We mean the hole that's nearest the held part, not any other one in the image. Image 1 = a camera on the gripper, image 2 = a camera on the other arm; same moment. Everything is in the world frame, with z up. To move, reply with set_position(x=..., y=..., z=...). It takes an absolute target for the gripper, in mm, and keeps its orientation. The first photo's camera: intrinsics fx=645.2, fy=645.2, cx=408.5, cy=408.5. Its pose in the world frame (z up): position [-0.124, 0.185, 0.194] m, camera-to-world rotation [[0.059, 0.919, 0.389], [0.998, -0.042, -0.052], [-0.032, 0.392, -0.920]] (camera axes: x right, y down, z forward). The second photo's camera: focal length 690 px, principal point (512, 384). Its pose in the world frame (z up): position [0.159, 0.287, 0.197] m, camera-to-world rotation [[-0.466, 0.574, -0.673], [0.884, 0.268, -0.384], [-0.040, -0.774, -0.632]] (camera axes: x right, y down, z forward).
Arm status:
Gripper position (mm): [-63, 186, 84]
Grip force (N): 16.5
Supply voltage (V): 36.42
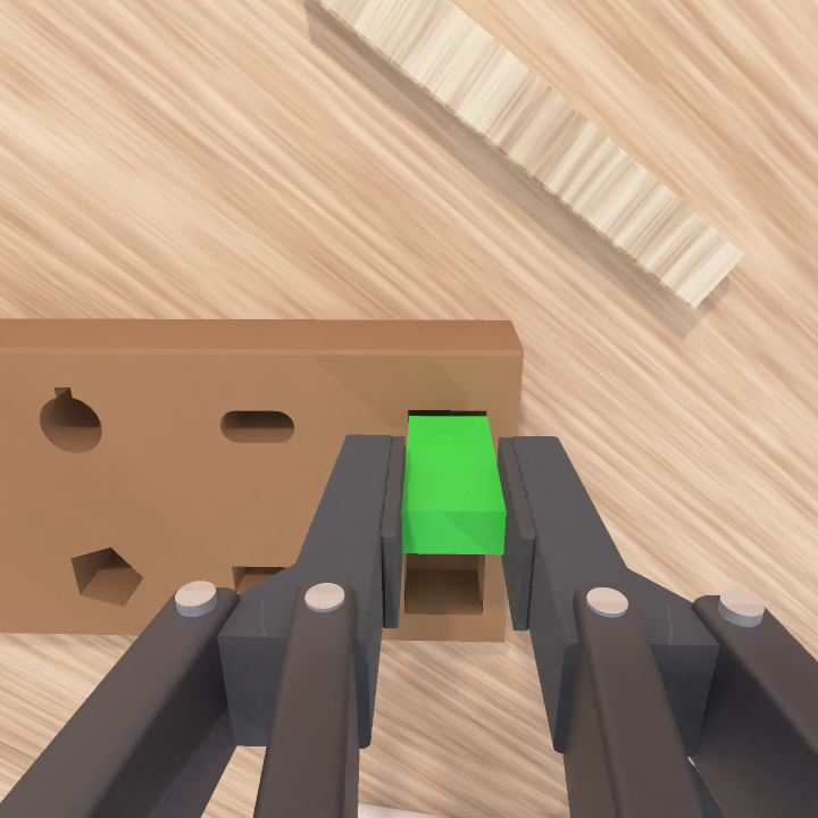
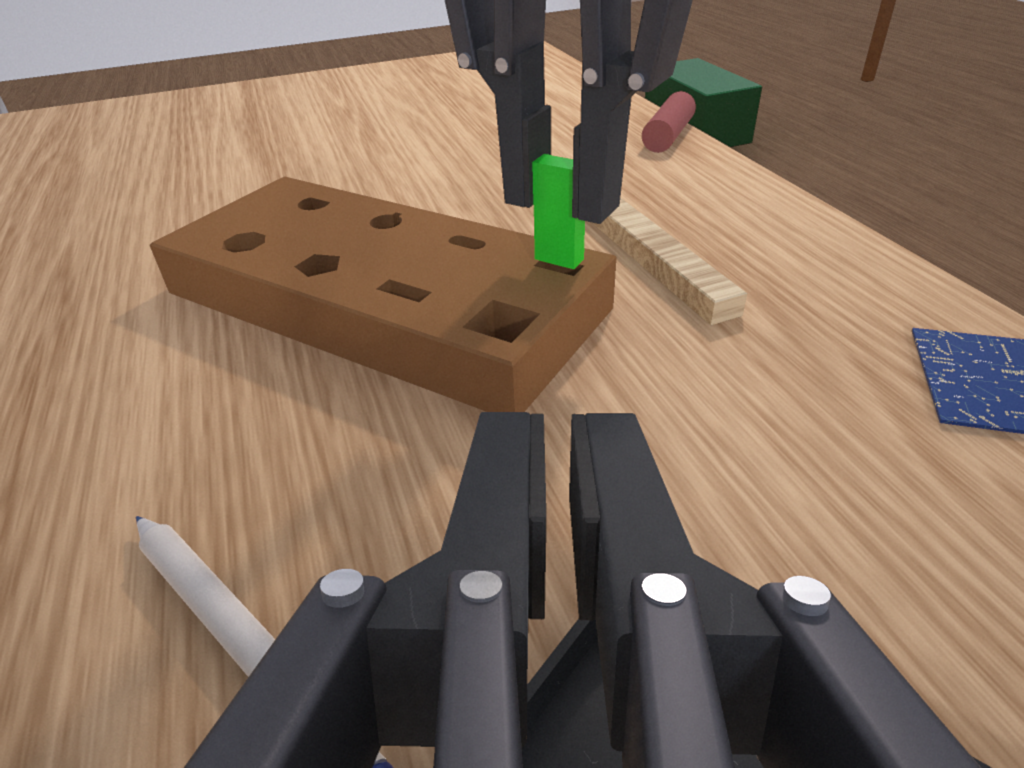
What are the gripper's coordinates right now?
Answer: [-63, 186, 84]
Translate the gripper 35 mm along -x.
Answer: set_position(x=-98, y=186, z=84)
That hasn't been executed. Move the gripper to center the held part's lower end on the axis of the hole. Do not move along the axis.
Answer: set_position(x=-63, y=186, z=84)
